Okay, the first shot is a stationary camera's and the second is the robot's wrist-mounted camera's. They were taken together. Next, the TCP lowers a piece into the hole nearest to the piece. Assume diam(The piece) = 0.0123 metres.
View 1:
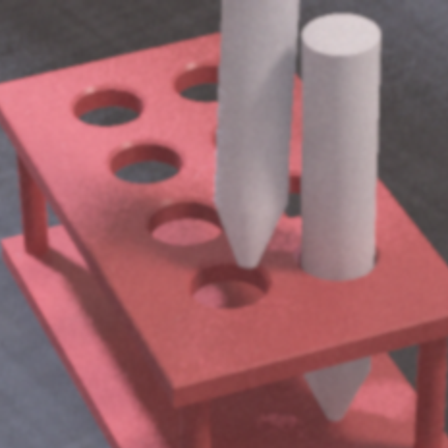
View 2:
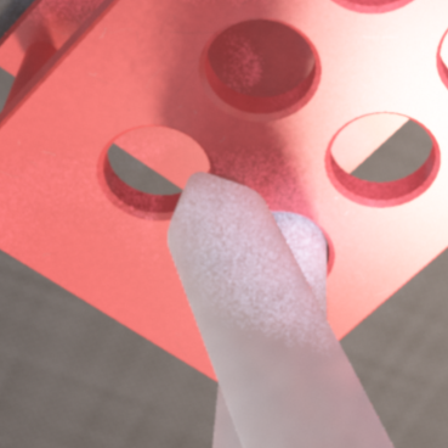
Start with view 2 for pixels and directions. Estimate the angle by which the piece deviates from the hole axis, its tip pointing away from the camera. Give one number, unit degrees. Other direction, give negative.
8.4
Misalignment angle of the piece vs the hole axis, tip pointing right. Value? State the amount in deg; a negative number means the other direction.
-16.4
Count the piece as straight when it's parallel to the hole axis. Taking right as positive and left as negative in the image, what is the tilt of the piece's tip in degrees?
-16.4°
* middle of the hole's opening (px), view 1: (228, 283)
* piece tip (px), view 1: (247, 264)
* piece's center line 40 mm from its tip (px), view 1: (259, 28)
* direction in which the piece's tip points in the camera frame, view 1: [-0.02, 0.91, 0.42]
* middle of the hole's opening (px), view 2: (156, 173)
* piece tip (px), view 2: (198, 182)
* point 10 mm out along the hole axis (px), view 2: (146, 225)
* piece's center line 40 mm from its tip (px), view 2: (291, 389)
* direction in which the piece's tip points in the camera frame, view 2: [-0.35, -0.38, 0.86]
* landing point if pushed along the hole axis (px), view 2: (199, 179)
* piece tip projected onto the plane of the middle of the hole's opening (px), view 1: (247, 267)
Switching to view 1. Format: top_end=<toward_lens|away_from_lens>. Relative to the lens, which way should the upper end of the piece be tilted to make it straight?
top_end=toward_lens
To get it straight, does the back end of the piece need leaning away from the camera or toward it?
Toward the camera
